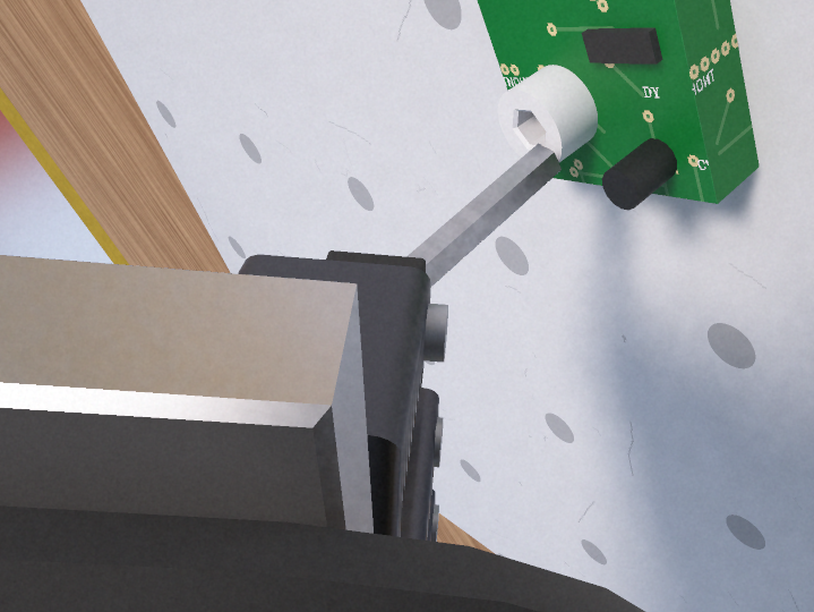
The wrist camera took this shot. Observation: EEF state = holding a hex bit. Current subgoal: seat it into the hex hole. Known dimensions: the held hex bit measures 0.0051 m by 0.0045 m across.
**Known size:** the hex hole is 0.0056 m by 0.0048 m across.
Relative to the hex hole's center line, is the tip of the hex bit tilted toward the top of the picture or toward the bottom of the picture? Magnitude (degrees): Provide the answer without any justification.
4° up
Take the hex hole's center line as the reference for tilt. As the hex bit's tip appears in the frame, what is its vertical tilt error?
Tip tilted up
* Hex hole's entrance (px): (529, 130)
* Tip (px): (547, 159)
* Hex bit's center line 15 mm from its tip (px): (470, 226)
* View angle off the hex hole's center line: 55°
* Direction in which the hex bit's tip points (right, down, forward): [0.63, -0.64, 0.45]
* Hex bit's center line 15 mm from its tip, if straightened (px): (465, 219)
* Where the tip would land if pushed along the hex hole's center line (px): (549, 158)
